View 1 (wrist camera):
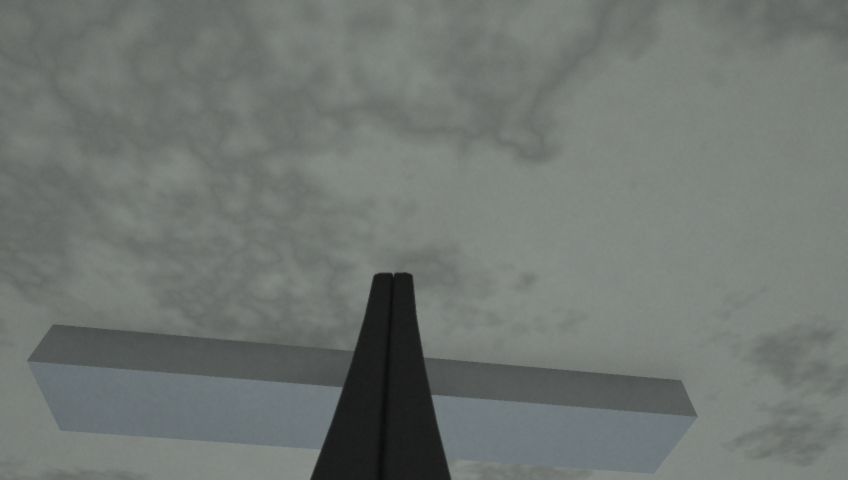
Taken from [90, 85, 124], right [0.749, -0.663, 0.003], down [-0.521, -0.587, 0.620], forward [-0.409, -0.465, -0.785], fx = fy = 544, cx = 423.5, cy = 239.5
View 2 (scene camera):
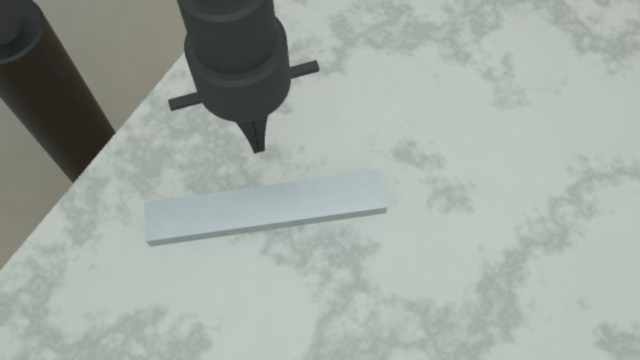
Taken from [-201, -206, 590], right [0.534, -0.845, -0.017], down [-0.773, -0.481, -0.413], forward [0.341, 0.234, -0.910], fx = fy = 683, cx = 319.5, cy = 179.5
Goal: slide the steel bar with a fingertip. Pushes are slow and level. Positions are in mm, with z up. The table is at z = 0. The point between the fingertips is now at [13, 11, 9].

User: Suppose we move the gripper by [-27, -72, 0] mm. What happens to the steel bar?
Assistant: It slides, and turns clockwise by about 15° (seen from above).

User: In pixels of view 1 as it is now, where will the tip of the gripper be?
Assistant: [475, 425]

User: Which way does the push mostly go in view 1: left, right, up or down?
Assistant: down

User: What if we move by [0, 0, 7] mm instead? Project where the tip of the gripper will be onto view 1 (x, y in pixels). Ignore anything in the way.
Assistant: [392, 301]
